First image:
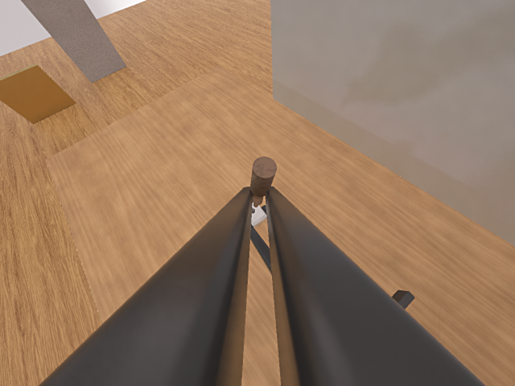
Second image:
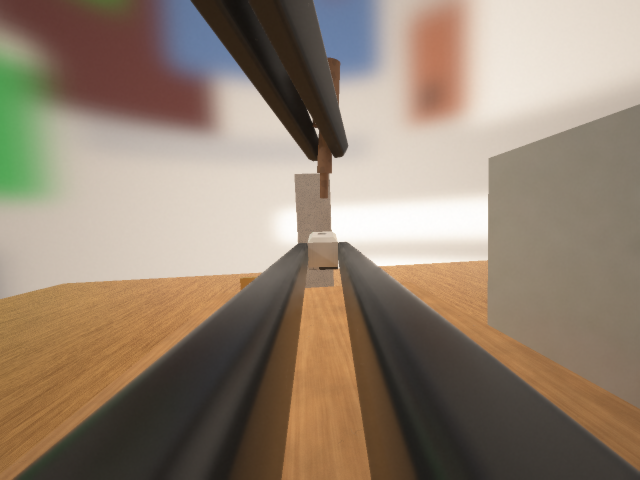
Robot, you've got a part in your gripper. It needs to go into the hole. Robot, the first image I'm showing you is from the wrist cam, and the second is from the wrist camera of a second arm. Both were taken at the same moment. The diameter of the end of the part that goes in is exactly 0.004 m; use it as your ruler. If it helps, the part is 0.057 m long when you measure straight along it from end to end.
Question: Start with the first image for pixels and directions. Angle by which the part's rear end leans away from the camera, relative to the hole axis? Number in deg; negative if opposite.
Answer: +0.6
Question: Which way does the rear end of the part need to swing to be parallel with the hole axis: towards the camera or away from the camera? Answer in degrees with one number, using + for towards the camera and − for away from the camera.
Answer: +0.6
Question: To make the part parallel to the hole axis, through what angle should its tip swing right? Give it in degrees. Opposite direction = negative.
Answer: +3.0
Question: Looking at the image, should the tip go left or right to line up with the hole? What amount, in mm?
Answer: Left, 2.4 mm
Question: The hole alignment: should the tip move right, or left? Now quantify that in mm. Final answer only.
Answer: Left, 2.4 mm
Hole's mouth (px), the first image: (252, 210)
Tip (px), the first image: (255, 204)
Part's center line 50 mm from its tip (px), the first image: (263, 173)
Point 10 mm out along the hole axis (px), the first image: (252, 207)
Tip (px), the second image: (323, 198)
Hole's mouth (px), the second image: (321, 233)
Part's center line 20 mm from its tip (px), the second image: (324, 155)
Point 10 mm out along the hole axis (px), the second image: (321, 214)
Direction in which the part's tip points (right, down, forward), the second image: [-0.02, 0.96, 0.28]
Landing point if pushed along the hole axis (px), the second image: (324, 234)
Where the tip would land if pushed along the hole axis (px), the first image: (255, 211)
